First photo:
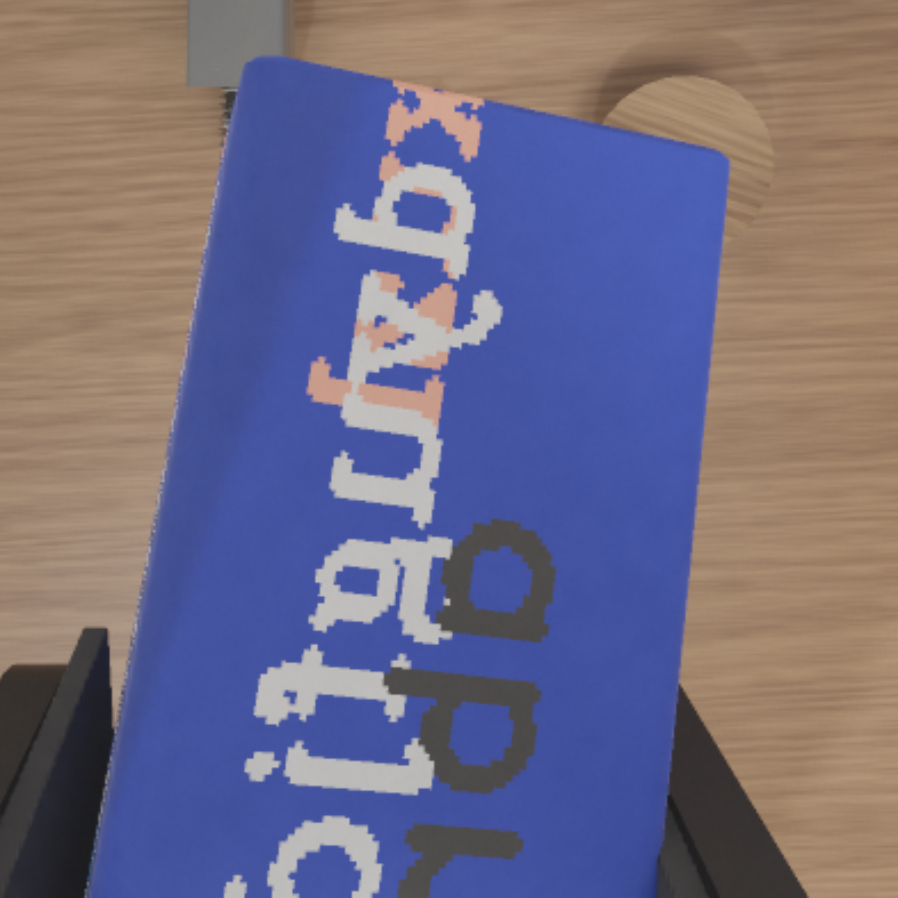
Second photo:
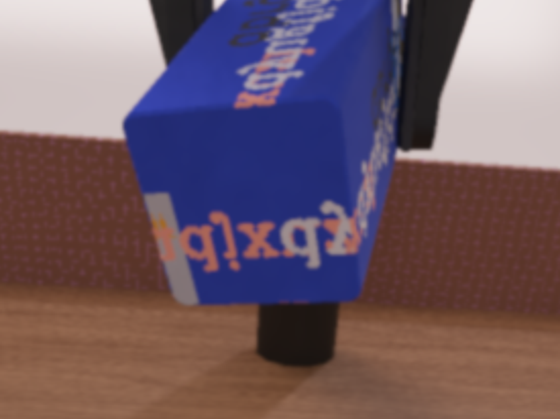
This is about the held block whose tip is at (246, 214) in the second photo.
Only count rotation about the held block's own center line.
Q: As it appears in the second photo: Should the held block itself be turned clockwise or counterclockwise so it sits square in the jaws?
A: Clockwise
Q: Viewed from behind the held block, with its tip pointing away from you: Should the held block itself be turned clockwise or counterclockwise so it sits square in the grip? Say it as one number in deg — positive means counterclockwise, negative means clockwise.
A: +10
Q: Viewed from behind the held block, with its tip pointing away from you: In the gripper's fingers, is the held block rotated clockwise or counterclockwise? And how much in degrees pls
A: Clockwise, 10°
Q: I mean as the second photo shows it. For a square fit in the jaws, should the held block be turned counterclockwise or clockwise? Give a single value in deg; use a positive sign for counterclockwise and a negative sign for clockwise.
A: -10
